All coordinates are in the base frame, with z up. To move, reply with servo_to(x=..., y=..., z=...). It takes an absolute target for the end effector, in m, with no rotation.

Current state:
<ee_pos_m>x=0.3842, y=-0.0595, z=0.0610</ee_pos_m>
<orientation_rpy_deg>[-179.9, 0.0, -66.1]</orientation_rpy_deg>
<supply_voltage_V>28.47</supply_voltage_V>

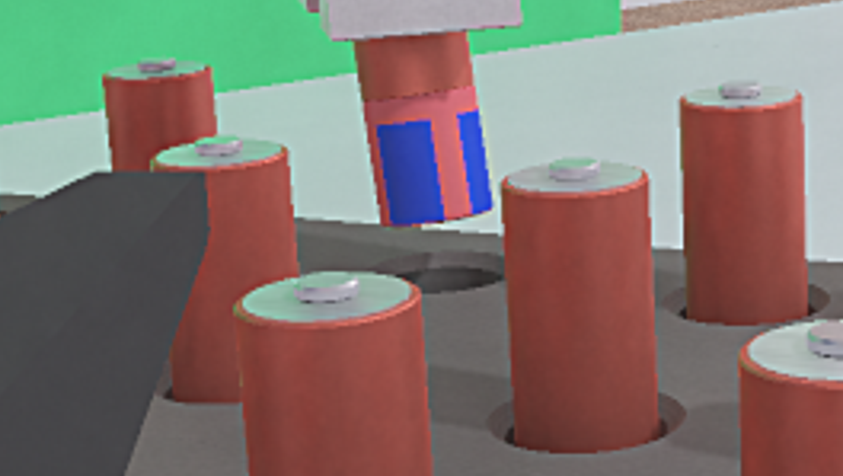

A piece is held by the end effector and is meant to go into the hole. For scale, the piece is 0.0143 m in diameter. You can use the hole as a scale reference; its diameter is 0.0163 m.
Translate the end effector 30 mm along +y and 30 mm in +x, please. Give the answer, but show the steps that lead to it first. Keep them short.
Now at x=0.3842, y=-0.0595, z=0.0610
Move by x=0.0300, y=0.0300, z=0.0000
x: 0.3842 + 0.0300 = 0.4142
y: -0.0595 + 0.0300 = -0.0295
z: 0.0610 + 0.0000 = 0.0610
Answer: servo_to(x=0.4142, y=-0.0295, z=0.0610)
